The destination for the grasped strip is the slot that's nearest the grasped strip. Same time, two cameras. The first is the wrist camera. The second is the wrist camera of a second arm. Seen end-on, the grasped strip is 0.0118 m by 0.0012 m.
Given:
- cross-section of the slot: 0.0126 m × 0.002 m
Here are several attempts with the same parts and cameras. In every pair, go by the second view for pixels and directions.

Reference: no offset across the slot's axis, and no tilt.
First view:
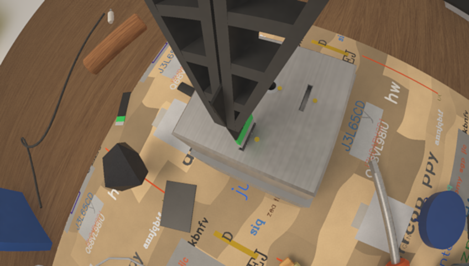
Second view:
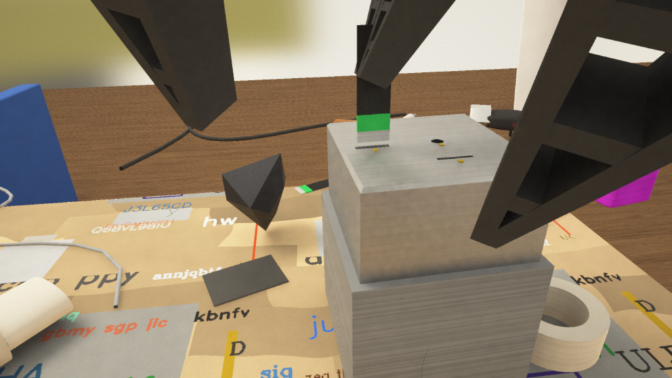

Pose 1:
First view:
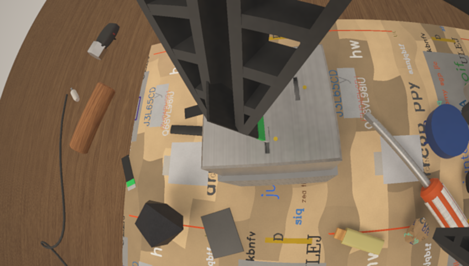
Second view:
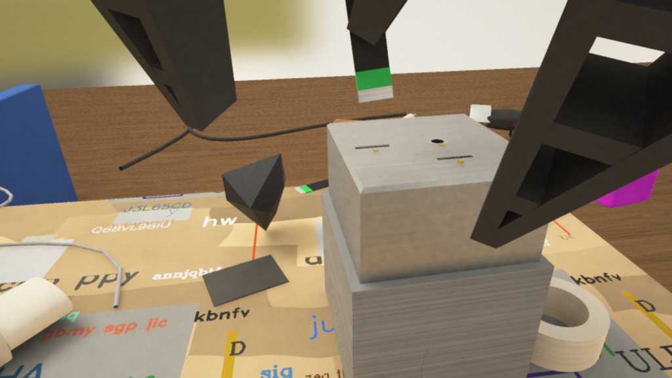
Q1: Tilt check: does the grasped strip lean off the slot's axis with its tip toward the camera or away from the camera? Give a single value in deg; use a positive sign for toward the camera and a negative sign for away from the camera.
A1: +11
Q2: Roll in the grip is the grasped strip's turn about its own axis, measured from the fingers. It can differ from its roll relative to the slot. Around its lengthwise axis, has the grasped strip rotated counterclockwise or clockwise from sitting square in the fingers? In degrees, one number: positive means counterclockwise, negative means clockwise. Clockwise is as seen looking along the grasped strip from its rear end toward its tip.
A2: +28
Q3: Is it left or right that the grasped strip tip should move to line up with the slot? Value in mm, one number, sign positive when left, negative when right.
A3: +1
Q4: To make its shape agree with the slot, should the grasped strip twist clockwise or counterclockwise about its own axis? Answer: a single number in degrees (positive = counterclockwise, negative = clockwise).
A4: -1
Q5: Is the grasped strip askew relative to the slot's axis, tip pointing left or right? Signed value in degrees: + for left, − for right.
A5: -8
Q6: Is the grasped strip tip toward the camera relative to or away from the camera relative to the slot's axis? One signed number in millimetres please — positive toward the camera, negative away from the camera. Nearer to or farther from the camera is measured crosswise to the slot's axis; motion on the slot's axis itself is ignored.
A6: +2
